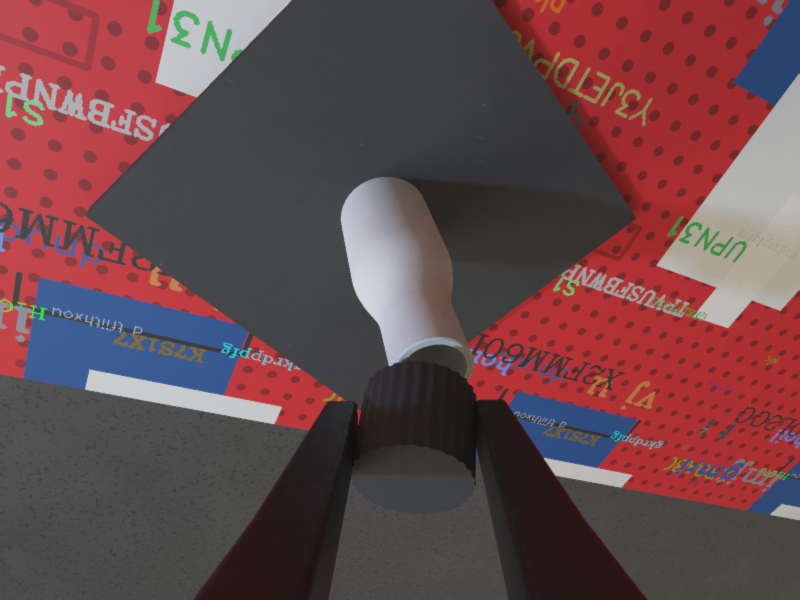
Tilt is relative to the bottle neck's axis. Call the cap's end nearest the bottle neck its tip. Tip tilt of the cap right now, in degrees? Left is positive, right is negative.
-17°
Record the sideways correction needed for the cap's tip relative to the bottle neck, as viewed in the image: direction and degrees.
Left, 17°
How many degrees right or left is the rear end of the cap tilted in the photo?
17° left.
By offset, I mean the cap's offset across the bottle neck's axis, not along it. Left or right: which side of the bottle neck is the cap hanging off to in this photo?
left
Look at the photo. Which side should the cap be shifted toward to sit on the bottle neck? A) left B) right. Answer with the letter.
B
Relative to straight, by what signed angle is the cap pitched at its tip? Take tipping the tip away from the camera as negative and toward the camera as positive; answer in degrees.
+3°
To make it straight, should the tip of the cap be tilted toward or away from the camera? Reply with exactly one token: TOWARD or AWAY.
AWAY
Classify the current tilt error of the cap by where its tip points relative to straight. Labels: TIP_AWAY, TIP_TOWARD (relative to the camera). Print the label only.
TIP_TOWARD
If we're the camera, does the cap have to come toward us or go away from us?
toward us
